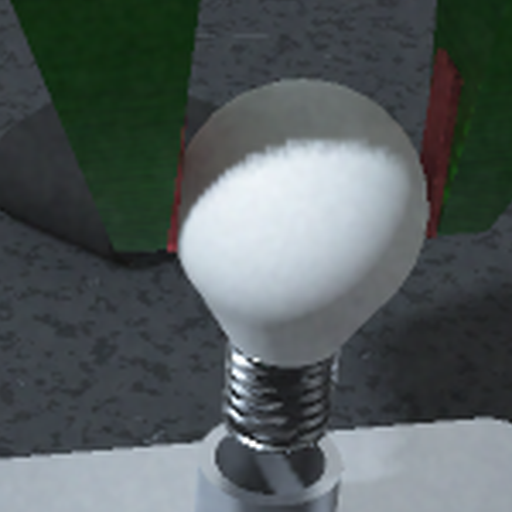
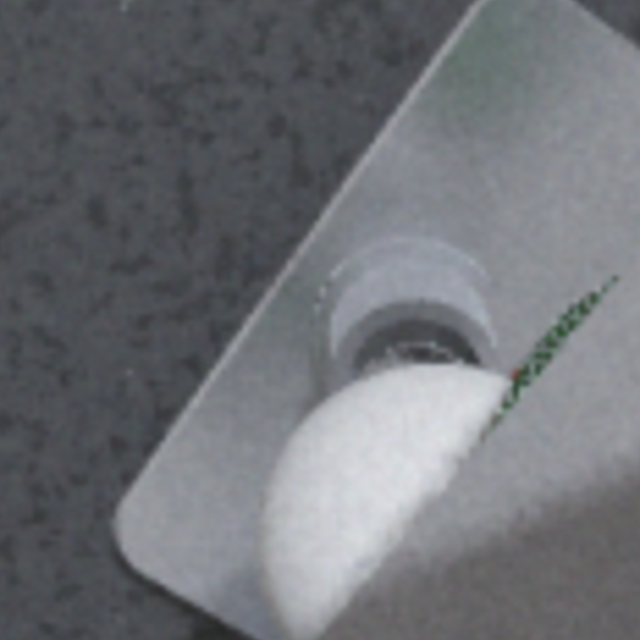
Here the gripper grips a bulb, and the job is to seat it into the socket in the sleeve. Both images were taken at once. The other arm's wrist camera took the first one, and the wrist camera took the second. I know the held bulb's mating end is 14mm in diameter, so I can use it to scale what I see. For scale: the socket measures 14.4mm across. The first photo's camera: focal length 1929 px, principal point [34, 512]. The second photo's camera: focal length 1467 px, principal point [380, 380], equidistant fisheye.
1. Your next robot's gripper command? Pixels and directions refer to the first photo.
It's lined up and straight, so push it straight in.
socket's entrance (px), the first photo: [270, 459]
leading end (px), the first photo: [275, 422]
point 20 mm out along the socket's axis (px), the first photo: [283, 332]
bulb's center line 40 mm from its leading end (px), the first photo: [304, 146]
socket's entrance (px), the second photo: [415, 382]
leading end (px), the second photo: [417, 403]
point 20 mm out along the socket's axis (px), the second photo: [426, 458]
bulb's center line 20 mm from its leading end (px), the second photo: [427, 484]
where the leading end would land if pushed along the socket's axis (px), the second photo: [414, 382]
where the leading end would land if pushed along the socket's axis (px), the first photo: [271, 459]
